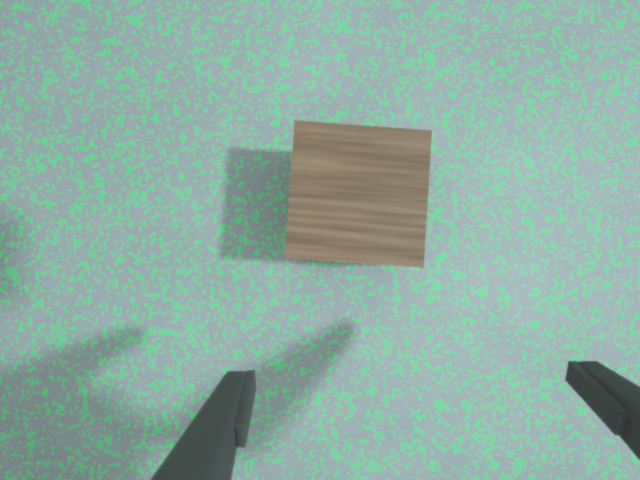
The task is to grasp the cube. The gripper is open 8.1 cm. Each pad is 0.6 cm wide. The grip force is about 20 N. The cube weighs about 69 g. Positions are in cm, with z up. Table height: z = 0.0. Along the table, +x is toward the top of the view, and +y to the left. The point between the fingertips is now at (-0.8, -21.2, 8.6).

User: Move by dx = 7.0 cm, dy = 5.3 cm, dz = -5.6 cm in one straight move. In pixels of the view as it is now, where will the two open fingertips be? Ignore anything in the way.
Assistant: (139, 156) and (347, 152)

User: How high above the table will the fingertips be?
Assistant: 3.0 cm

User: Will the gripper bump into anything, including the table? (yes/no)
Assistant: yes

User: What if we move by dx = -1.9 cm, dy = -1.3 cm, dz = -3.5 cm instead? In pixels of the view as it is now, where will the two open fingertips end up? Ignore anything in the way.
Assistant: (307, 406) and (545, 399)

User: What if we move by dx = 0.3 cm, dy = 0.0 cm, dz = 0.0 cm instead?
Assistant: (255, 365) and (565, 356)
